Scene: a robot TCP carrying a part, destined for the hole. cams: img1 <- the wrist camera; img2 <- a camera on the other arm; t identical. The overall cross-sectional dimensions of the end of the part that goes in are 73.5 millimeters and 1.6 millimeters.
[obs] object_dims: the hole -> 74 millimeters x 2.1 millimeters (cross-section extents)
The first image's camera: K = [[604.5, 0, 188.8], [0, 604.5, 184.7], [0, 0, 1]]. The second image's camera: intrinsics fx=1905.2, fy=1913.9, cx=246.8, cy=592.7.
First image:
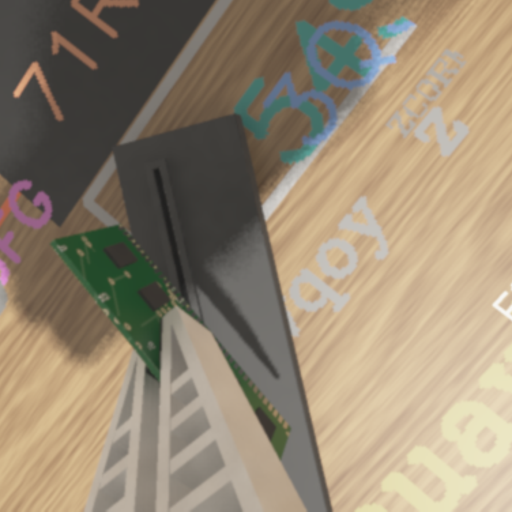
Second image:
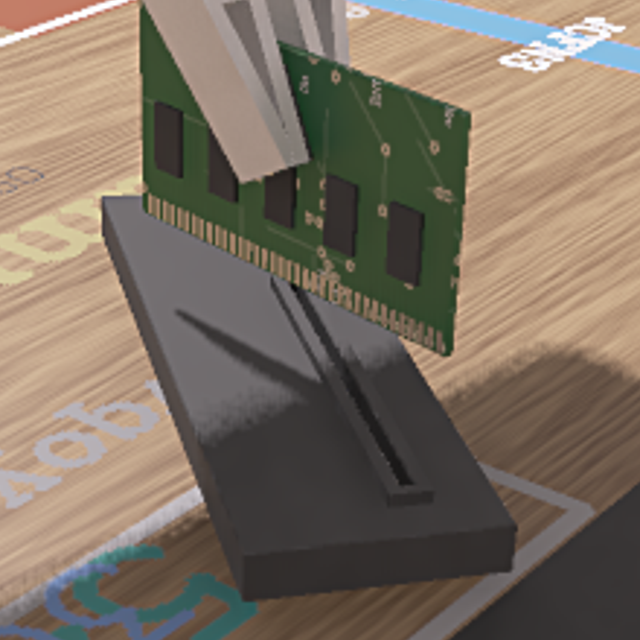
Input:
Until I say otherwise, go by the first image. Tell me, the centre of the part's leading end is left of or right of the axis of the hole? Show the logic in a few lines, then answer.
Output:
Leading end at (201, 323), hole at (182, 286)
Gap along the axis ≈ 13.0 mm
Pushed straight in, it lands at (213, 312)
Its miss has a component of 31.1 px right
Scale that way ≈ 3.15 px/mm
Offset = 31.1 / 3.15 = 9.9 mm
So: Right
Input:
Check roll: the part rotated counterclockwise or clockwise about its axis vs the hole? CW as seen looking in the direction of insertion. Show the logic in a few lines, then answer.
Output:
Across its leading end, its midline runs from (122, 229) to (285, 424)
Matched to the hole, that would run from (173, 201) to (229, 447)
So it's rolled about 29° counterclockwise
So: Counterclockwise
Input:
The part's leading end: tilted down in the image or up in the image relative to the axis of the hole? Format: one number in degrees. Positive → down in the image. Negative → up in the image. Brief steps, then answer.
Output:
Leading end at (201, 323)
30 mm back along its center line: (165, 355)
If it were straight, that would be at (164, 355)
The difference has a component of 0.3 px up in the image
At about 4.21 px/mm, that's 0.3 / 4.21 = 0.1 mm
Its back end leans asin(0.1 / 30) = 0° that way
So: 0
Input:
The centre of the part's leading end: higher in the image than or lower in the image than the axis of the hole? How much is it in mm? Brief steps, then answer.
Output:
Leading end at (201, 323), hole at (182, 286)
Gap along the axis ≈ 13.0 mm
Pushed straight in, it lands at (213, 312)
Its miss has a component of 24.1 px down in the image
Scale that way ≈ 3.26 px/mm
Offset = 24.1 / 3.26 = 7.4 mm
So: Lower, 7.4 mm
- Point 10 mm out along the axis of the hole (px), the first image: (171, 293)
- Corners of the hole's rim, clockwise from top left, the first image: (153, 173), (159, 171), (211, 401), (205, 402)
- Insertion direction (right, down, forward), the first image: [0.30, -0.04, 0.95]
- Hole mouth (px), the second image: (344, 371)
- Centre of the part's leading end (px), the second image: (287, 279)
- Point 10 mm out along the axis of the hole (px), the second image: (347, 316)
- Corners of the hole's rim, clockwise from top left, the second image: (288, 280), (299, 279), (412, 479), (398, 481)
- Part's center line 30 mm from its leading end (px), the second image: (291, 102)
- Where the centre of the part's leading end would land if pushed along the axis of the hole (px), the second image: (285, 349)
